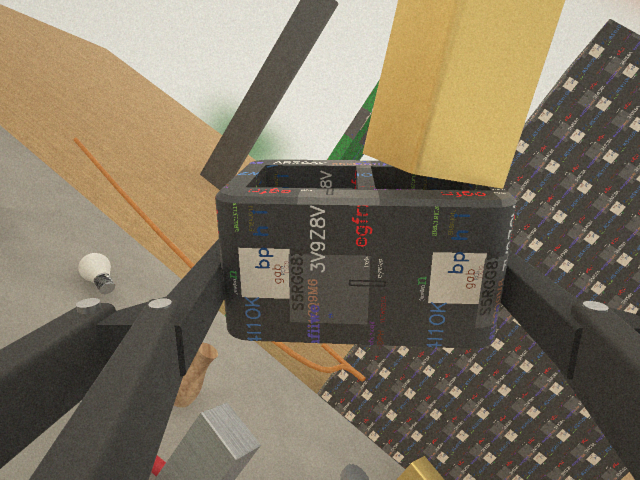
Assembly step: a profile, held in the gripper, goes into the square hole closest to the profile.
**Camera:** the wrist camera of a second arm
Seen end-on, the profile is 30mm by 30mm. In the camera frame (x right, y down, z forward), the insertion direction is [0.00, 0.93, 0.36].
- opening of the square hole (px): (424, 177)
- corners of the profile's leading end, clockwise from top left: (360, 152), (441, 166), (506, 189), (412, 173)
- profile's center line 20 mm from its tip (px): (449, 97)
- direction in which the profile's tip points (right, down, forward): [-0.20, 0.94, 0.29]
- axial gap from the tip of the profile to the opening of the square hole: 3.4 mm
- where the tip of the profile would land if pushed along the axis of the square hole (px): (428, 181)
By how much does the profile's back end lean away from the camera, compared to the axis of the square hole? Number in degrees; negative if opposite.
+6
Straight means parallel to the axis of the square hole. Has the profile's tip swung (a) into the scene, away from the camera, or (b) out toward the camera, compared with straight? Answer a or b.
b
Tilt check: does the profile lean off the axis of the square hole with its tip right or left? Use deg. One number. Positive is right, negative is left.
-10
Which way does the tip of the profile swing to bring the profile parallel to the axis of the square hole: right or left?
right
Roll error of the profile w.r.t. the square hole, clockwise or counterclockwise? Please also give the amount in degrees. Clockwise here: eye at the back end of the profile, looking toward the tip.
counterclockwise, 23°
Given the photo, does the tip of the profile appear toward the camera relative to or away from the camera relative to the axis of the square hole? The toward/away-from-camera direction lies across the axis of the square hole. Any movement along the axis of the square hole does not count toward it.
toward
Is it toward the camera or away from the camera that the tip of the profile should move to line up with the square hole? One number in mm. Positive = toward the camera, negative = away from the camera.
-6.0
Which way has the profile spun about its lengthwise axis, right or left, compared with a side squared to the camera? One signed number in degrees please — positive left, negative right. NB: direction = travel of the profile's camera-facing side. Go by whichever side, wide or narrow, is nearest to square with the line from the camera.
-35
